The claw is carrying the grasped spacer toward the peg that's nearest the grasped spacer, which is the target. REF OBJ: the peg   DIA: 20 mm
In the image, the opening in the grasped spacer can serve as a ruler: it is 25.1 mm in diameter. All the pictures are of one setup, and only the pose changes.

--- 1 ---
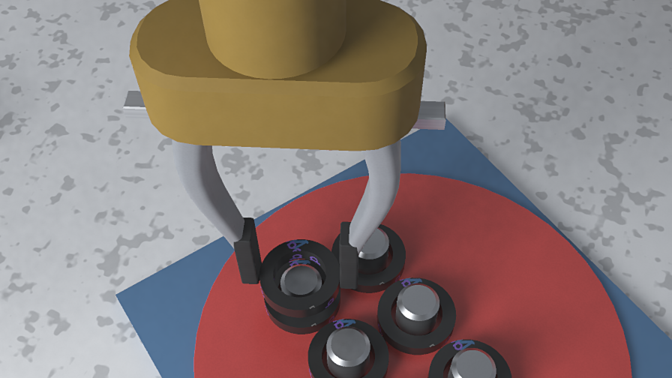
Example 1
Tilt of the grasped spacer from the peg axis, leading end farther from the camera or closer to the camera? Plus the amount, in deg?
0°
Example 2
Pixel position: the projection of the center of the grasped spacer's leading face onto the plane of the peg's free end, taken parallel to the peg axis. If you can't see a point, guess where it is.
(300, 283)
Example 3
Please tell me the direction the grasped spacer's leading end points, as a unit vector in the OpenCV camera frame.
[0.01, 0.58, 0.81]

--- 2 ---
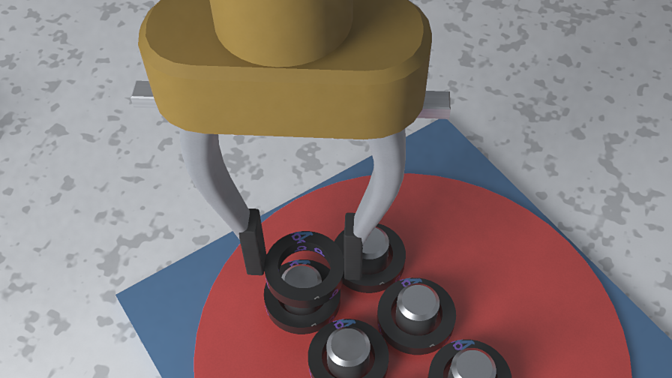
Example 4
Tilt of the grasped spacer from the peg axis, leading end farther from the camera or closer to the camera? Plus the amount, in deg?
0°
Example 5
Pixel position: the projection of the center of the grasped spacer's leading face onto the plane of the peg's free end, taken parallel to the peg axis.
(305, 274)
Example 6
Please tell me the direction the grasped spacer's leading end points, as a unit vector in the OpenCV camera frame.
[0.01, 0.58, 0.81]

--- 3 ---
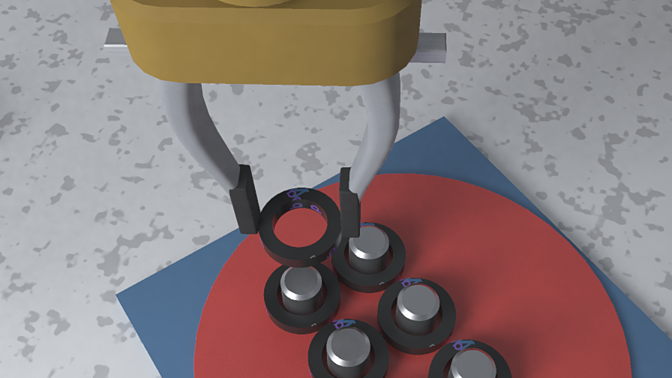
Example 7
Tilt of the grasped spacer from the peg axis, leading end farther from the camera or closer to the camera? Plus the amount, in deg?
farther, 3°
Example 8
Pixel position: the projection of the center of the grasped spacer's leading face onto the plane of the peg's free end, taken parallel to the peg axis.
(303, 260)
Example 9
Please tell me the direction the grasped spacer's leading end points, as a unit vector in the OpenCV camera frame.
[0.04, 0.54, 0.84]

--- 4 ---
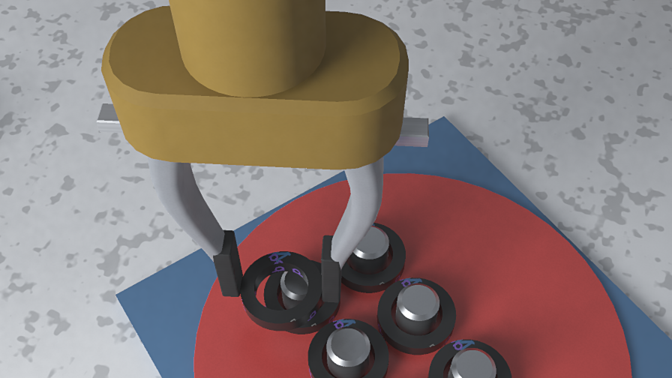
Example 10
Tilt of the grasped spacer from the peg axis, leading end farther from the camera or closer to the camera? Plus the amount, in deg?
closer, 1°
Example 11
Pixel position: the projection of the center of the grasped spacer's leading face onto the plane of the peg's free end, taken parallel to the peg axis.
(283, 298)
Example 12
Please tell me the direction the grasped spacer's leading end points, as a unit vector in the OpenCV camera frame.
[0.04, 0.60, 0.80]

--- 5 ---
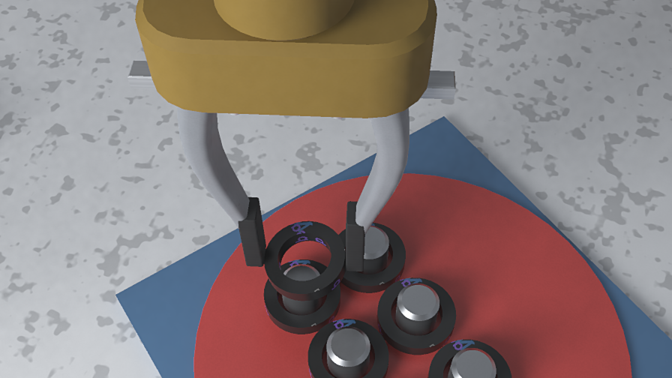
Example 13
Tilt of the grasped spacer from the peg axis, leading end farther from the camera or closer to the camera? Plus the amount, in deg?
farther, 2°
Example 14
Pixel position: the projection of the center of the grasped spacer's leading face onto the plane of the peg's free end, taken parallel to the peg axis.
(307, 275)
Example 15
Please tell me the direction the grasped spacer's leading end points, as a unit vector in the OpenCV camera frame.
[0.13, 0.53, 0.84]

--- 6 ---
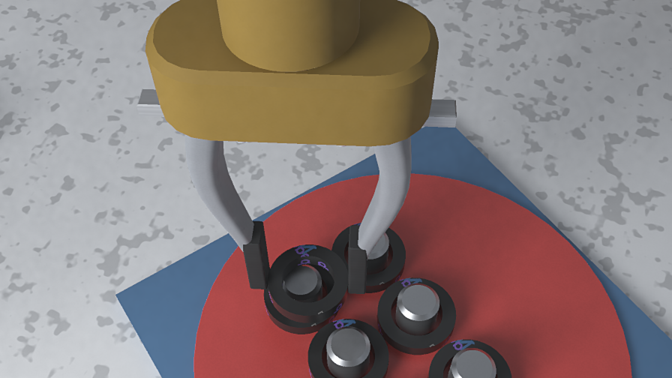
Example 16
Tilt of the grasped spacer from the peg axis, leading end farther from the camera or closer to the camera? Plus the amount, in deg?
0°
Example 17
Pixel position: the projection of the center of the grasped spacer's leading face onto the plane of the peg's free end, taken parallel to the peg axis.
(308, 287)
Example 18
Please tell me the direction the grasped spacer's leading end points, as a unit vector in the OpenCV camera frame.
[0.01, 0.58, 0.81]

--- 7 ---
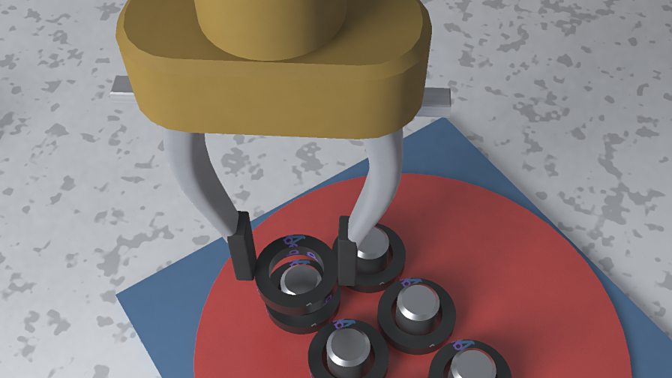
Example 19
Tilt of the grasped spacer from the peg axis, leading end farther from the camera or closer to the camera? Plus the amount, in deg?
0°
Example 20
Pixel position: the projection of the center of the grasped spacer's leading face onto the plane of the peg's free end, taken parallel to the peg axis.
(298, 293)
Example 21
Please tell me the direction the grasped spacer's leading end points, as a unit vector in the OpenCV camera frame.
[0.02, 0.59, 0.81]

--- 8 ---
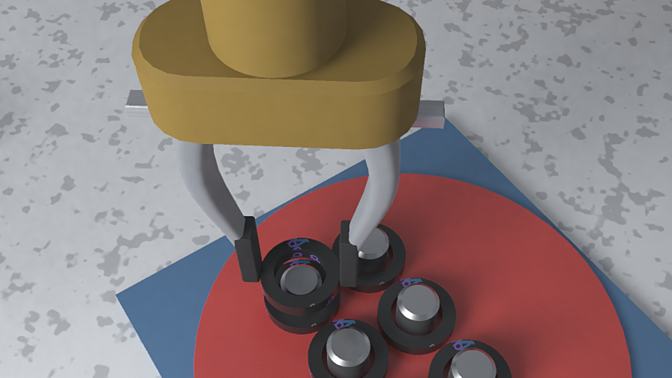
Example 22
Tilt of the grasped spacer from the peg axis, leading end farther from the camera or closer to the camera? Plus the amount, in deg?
0°
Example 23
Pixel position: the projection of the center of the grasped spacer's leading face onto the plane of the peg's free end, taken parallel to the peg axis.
(300, 280)
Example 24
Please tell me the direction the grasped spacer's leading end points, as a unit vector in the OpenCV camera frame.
[0.01, 0.58, 0.81]
